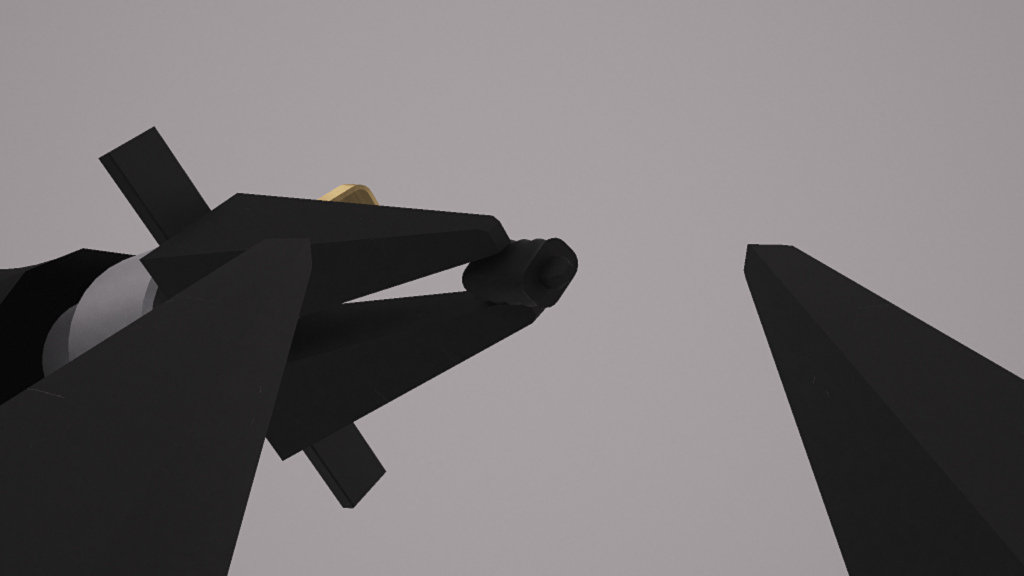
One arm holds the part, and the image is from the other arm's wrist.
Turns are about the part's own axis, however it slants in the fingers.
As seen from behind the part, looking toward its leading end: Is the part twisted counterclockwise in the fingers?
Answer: no

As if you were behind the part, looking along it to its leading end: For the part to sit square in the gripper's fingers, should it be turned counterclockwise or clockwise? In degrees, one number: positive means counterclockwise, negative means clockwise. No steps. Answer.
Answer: +17

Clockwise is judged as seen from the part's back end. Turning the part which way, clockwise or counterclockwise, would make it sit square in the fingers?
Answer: counterclockwise

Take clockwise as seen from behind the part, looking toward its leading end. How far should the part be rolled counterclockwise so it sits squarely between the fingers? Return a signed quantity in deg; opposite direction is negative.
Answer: +17
